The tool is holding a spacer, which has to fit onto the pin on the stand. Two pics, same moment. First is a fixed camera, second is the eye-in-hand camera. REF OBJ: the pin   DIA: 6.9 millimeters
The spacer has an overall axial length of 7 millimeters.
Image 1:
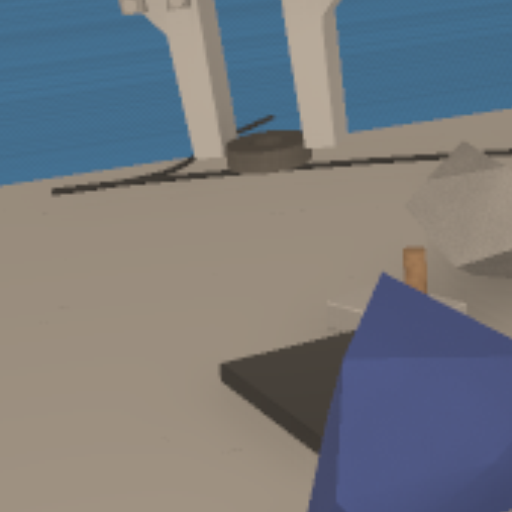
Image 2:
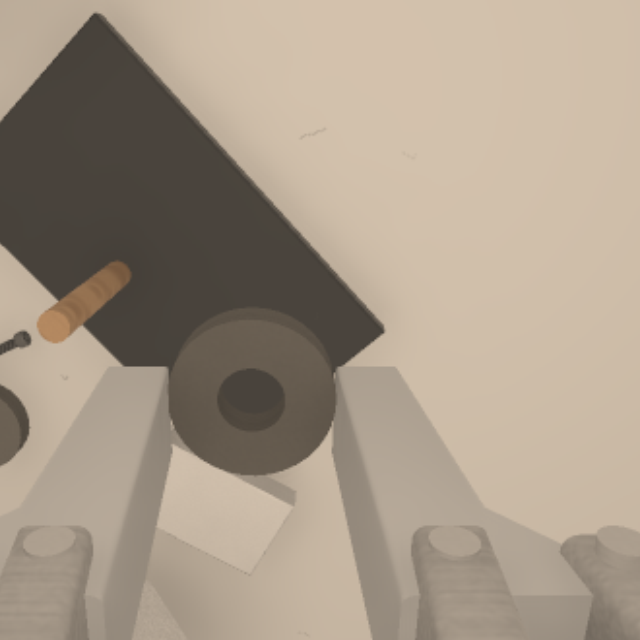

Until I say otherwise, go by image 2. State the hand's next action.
Tilt the spacer's tail end 3° left, pivoting on its leading end. Move the spacer 43.8 mm left. Then push it straight on.
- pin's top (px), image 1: (414, 249)
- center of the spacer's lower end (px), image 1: (270, 162)
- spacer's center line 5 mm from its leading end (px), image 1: (268, 146)
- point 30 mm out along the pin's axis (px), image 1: (410, 154)
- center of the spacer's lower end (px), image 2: (253, 384)
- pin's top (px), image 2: (53, 326)
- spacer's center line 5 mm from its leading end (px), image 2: (251, 396)
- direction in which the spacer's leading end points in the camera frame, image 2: [0.05, -0.33, 0.94]
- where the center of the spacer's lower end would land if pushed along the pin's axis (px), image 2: (267, 333)
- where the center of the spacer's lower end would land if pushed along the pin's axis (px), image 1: (275, 245)
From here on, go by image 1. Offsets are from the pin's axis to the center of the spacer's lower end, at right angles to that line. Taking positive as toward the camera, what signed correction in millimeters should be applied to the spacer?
+11.5 mm
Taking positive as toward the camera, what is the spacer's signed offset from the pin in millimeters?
-11.5 mm
